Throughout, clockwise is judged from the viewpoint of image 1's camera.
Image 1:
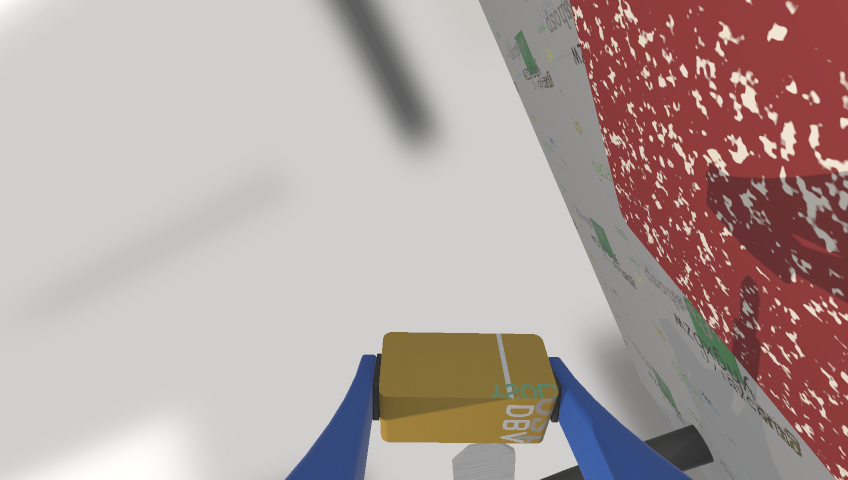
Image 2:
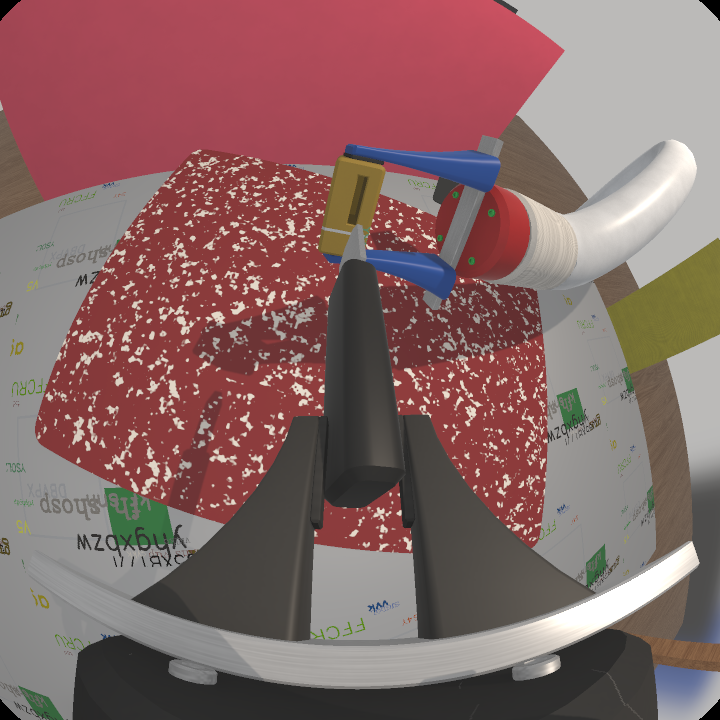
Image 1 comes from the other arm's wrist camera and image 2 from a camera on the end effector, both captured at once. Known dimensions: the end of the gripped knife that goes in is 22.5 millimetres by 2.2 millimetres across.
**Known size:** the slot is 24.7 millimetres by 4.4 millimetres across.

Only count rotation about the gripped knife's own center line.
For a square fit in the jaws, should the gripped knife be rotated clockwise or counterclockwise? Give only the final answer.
clockwise
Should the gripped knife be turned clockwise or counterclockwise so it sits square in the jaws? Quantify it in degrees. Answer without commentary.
clockwise, 22°
